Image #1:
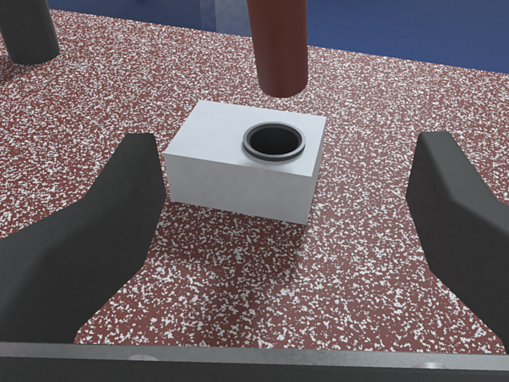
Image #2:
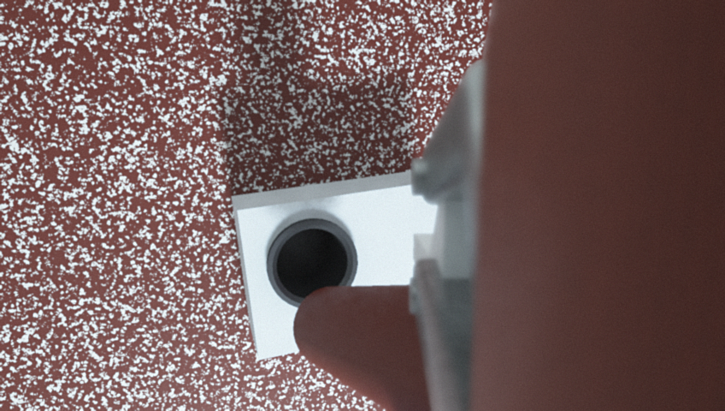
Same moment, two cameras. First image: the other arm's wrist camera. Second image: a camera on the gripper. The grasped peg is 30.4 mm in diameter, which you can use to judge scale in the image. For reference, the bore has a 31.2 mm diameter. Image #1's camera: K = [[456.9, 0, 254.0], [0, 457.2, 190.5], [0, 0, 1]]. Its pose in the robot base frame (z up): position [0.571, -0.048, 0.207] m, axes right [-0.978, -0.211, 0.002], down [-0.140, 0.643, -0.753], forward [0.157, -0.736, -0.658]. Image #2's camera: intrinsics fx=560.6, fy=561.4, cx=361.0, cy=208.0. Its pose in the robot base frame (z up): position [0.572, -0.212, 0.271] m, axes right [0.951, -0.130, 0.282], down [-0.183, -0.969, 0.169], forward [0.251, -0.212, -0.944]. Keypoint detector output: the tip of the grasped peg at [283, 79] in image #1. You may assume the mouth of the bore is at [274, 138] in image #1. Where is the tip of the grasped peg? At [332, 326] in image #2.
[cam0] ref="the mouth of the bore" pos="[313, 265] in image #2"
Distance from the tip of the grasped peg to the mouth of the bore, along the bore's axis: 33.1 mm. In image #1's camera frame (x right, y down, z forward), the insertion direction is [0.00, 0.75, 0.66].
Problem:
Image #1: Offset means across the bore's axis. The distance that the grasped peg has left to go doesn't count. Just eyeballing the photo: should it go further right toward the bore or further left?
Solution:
It should go further left.
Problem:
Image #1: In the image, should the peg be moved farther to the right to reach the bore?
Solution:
No
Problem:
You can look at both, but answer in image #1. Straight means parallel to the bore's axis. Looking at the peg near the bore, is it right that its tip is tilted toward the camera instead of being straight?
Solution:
No
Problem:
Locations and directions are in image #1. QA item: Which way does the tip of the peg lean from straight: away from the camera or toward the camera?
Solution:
The tip leans 17° away from the camera.
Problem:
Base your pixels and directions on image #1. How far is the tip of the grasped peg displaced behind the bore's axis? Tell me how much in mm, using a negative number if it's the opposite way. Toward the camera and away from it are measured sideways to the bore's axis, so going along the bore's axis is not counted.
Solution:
15
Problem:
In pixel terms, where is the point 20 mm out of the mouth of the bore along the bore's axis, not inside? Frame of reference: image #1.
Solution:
[275, 110]
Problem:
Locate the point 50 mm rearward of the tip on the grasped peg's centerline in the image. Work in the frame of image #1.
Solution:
[277, 7]
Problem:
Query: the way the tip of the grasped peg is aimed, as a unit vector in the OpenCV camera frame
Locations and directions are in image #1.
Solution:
[0.11, 0.53, 0.84]
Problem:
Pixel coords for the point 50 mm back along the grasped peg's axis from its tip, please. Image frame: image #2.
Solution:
[372, 337]
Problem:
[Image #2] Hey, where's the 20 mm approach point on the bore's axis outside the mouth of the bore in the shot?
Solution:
[323, 278]
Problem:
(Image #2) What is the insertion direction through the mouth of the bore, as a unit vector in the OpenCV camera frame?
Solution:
[-0.28, -0.17, 0.94]
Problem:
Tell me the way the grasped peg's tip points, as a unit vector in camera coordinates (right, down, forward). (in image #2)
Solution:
[-0.28, 0.14, 0.95]
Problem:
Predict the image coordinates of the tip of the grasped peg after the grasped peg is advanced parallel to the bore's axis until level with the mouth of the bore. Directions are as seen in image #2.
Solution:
[314, 298]
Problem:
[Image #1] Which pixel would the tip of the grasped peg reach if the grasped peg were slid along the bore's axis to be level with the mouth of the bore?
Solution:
[280, 126]
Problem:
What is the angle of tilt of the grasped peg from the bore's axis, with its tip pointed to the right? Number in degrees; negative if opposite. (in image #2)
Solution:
-1
